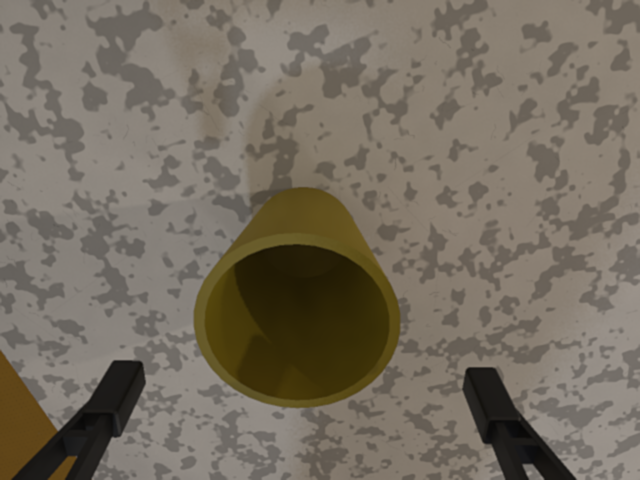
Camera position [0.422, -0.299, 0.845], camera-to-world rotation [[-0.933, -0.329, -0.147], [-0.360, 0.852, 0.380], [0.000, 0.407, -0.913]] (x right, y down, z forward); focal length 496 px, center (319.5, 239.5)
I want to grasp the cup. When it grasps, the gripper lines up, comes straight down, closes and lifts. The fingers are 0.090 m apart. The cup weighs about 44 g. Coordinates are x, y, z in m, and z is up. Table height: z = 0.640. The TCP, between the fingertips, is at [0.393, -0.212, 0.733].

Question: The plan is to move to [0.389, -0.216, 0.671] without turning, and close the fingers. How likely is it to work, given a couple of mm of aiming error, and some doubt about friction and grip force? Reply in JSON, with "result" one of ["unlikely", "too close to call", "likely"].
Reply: {"result": "likely"}
